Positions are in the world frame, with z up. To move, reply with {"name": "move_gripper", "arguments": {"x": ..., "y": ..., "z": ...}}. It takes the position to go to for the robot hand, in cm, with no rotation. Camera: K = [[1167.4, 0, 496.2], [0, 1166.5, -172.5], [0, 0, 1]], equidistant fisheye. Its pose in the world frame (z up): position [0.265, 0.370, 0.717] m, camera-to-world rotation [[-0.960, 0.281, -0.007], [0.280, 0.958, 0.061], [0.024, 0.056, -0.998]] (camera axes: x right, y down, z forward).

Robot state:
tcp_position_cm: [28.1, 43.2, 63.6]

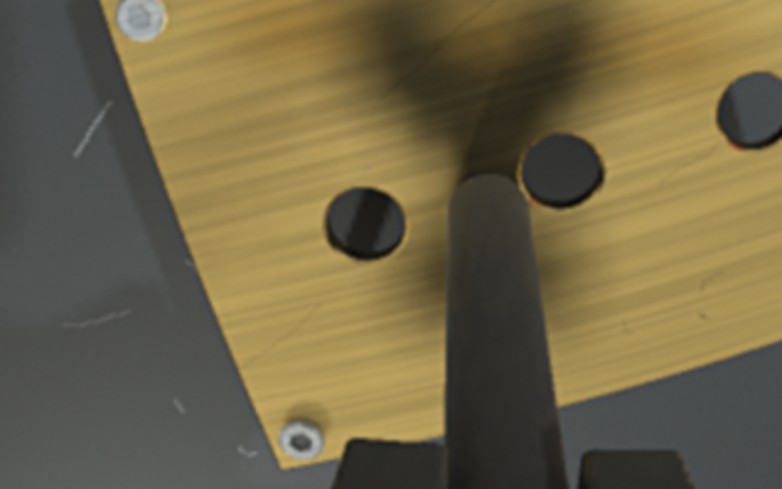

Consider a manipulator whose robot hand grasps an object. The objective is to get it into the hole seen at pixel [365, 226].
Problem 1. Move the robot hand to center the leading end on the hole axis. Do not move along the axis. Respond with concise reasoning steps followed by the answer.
Now at [28.1, 43.2, 63.6]
Move by [1.7, -0.2, 0.0]
x: 28.1 + 1.7 = 29.8
y: 43.2 - 0.2 = 43.0
z: 63.6 + 0.0 = 63.6
Answer: {"name": "move_gripper", "arguments": {"x": 29.8, "y": 43.0, "z": 63.6}}
